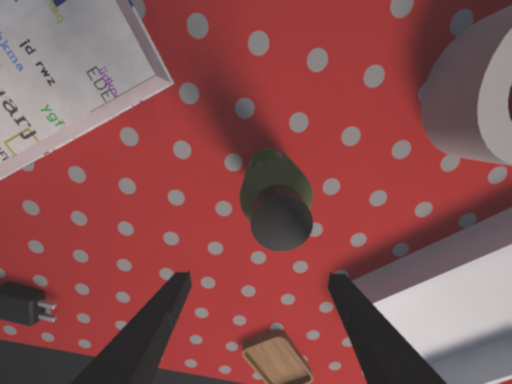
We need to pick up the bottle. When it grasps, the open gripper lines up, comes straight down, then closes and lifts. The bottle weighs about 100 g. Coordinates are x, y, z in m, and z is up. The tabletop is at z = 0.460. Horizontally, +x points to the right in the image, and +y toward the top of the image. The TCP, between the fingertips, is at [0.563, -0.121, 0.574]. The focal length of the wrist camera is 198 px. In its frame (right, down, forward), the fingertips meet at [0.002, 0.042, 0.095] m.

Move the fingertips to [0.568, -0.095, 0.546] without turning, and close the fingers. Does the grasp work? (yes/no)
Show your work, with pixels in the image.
Open fingertips: [210, 207] and [327, 207]
Their height above the table: 0.086 m
Way in: clear.
The fingers overlap it by 0.025 m from their tips.
Width at the pads: 0.035 m
Once gripped, the pads press on it about 30° from head-on.
Weight: about 100 g
Center of mass: [272, 185], 0.002 m horizontally from the middle of where it's gripped
The pads can hold that.
Answer: yes
